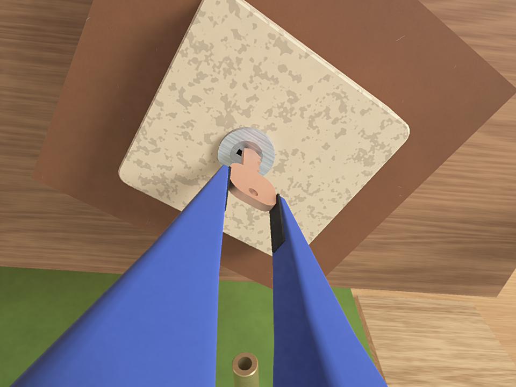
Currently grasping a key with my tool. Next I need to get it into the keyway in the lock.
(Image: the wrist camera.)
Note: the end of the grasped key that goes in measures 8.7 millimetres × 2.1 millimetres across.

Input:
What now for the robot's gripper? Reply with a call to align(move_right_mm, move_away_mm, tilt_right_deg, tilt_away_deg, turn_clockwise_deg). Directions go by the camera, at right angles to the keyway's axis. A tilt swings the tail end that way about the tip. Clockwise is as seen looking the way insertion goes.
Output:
align(-2.3, 2.2, 0, 0, 0)
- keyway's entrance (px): x=246, y=156
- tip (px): x=251, y=152
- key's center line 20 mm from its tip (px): x=251, y=173
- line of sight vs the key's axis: 24.6°
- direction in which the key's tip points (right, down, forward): [-0.01, -0.52, 0.85]
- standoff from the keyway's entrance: 0.2 mm
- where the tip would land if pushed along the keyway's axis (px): x=251, y=151
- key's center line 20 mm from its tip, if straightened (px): x=251, y=173
